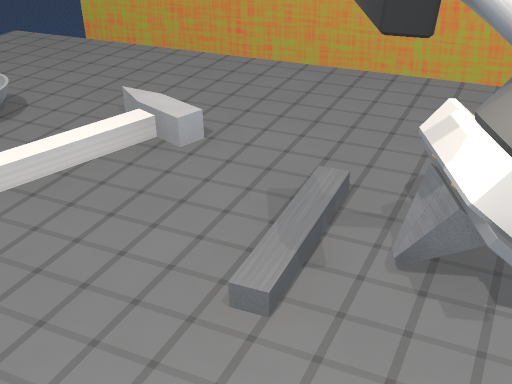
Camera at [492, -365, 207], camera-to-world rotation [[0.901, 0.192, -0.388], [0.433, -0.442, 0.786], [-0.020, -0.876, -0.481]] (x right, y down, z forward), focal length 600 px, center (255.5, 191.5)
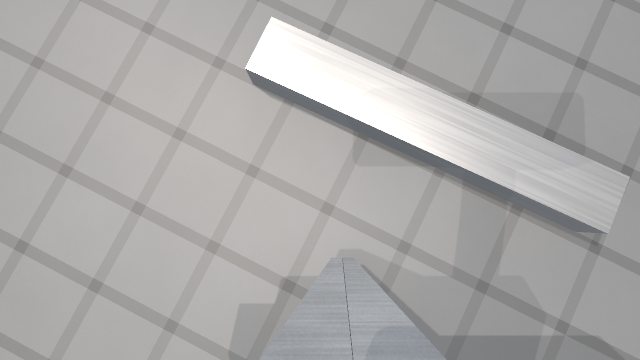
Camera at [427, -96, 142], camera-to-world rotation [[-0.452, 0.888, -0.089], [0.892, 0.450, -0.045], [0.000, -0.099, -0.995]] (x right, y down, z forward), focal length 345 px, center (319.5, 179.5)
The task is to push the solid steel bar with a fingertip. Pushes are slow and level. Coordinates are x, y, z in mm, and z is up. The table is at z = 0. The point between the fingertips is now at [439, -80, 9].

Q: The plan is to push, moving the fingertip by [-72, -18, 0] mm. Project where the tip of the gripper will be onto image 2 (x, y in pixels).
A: [380, 79]

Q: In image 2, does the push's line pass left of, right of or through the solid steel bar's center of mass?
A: Left of it

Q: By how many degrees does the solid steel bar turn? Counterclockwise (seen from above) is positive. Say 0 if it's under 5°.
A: -20

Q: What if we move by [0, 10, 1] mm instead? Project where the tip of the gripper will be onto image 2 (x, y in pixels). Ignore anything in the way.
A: [366, 275]

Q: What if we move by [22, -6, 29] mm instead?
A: [298, 334]
